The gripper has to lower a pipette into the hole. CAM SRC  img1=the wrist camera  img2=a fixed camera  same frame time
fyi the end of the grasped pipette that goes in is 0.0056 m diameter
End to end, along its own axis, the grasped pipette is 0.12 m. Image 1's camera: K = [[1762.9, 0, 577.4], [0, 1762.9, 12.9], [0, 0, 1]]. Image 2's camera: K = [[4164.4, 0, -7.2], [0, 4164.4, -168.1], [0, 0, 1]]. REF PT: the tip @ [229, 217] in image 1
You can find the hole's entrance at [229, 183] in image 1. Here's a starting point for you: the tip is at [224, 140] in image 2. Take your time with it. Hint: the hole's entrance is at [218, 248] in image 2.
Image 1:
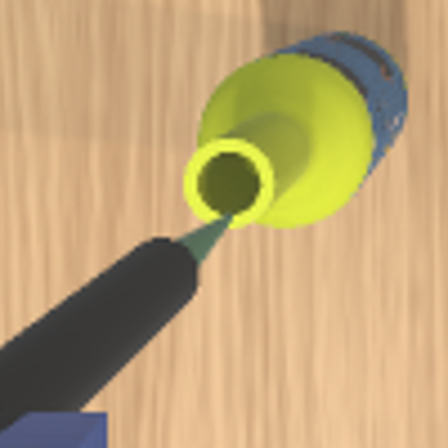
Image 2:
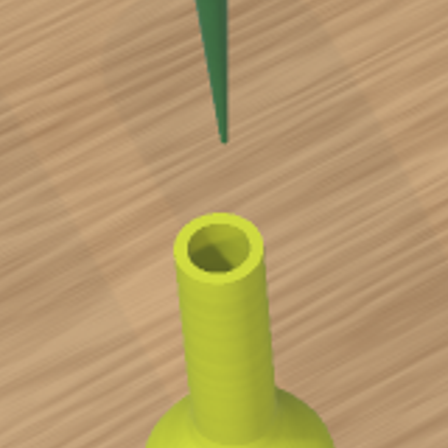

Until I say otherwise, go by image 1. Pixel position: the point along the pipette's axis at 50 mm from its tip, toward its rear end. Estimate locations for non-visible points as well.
[142, 292]
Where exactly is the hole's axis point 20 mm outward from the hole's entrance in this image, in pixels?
[202, 203]
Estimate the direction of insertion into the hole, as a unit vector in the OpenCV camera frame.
[-0.02, -0.04, 1.00]
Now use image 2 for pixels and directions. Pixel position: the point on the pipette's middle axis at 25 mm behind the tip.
[213, 25]
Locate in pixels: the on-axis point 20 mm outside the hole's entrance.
[210, 162]
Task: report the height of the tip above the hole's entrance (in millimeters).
30.6 mm
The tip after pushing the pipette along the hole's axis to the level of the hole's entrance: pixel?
[236, 273]
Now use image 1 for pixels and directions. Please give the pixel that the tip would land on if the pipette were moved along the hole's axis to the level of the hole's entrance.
[266, 185]
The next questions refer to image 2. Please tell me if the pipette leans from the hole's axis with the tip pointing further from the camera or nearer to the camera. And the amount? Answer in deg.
0°
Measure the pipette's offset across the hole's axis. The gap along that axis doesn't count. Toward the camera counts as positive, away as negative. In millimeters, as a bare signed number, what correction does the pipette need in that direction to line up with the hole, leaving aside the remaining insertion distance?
-5.0
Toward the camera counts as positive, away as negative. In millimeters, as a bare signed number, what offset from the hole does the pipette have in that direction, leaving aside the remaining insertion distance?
5.0
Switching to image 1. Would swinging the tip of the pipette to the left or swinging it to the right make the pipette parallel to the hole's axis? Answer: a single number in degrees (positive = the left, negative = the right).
0
